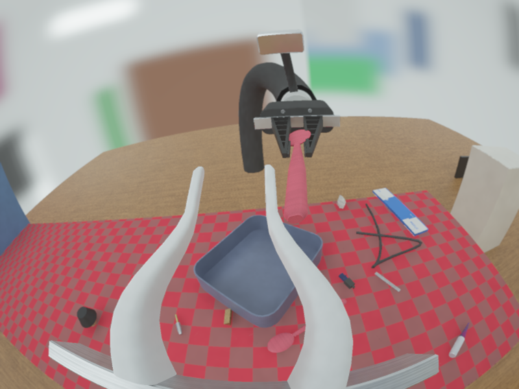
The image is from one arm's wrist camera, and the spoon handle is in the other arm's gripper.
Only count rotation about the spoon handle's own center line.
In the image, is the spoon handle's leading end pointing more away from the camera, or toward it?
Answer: Toward
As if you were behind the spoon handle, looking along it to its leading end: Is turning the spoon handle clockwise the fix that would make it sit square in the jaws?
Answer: No
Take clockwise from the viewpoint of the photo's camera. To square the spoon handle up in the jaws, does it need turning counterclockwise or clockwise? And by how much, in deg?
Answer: 17.0° clockwise
